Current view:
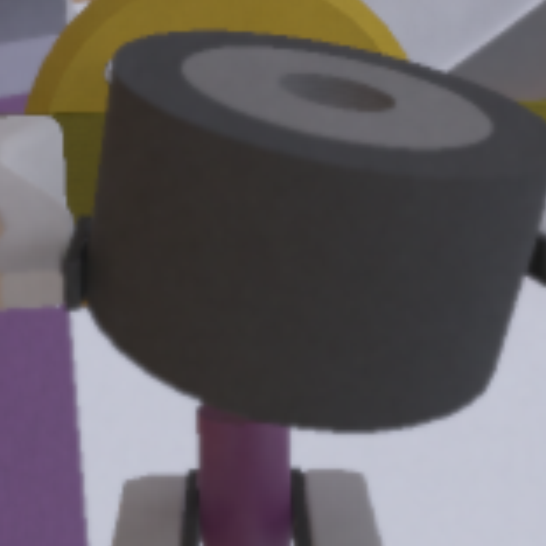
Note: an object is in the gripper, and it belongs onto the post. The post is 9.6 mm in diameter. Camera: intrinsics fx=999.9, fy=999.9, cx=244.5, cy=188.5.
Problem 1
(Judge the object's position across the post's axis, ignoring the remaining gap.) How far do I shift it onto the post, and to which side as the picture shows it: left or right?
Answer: 4.8 mm to the left
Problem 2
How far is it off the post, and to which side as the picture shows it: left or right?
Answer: 4.8 mm to the right
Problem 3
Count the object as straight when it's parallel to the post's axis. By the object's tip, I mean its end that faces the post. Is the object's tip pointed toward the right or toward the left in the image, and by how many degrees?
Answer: Toward the left, 11°
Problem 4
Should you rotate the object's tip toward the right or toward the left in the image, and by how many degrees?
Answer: Toward the right, 11°
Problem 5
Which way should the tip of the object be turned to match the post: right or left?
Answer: Right
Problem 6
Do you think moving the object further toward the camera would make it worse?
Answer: Yes
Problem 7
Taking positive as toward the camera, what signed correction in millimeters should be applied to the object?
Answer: -8.3 mm
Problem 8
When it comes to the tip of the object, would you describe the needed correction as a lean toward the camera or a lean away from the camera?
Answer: Toward
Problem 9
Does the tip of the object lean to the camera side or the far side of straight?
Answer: It leans to the far side, by 15°.
